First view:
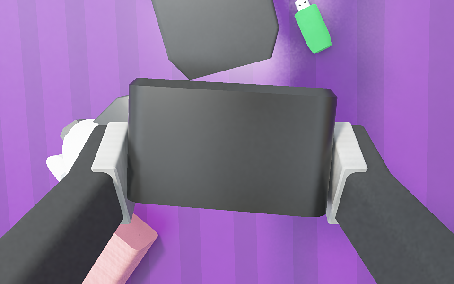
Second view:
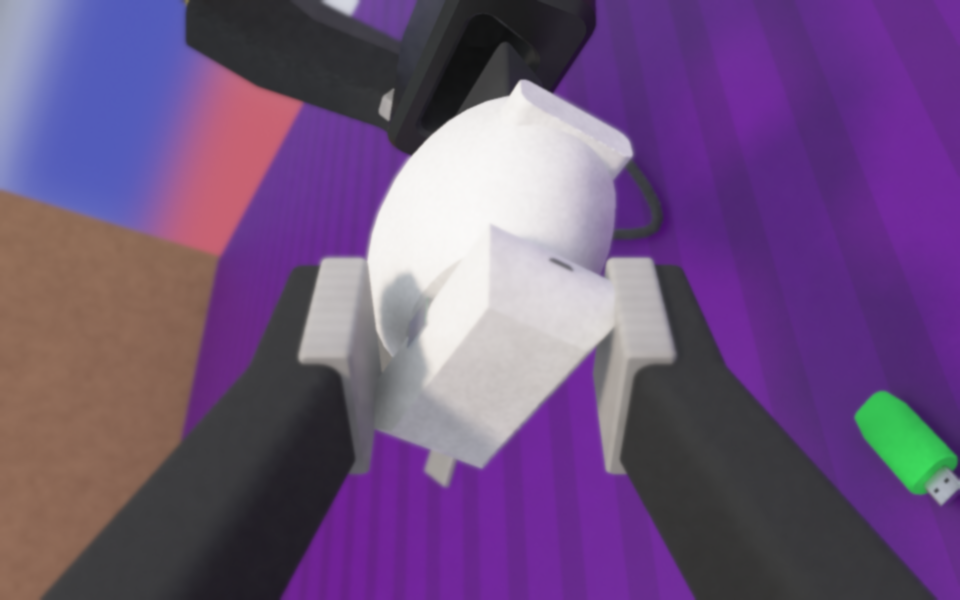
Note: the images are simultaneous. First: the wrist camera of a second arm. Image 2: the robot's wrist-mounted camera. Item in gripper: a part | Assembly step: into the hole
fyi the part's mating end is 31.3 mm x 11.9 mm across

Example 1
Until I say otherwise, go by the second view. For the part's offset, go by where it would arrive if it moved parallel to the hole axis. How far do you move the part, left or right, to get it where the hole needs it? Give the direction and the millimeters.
2 mm left

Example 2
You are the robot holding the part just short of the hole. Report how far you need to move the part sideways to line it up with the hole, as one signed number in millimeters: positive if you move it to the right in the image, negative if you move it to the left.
-2 mm

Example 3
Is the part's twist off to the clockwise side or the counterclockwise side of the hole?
clockwise

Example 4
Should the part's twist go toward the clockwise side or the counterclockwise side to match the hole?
counterclockwise

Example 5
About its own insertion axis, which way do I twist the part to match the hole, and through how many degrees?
Counterclockwise, through 7 degrees.

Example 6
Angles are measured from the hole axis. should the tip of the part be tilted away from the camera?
no
